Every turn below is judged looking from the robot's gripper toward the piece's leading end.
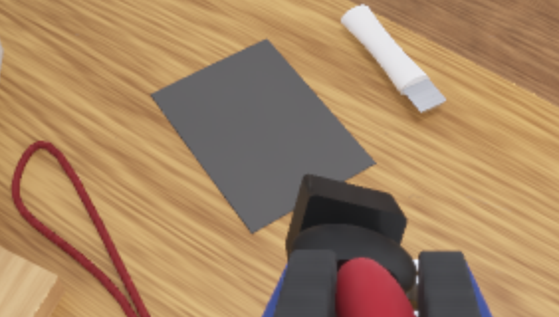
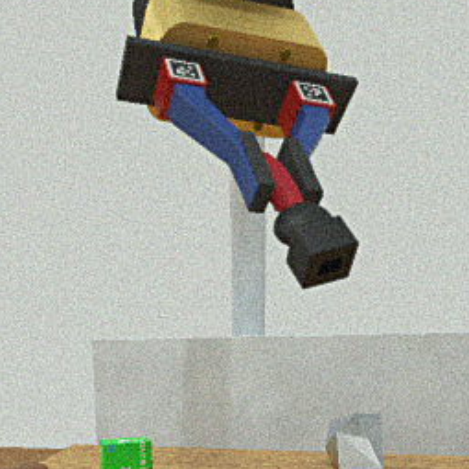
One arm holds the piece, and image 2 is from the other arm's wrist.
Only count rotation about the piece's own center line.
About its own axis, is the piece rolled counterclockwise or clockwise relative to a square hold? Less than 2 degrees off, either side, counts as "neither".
Clockwise
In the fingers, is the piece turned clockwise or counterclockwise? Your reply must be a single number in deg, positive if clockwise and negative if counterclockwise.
16
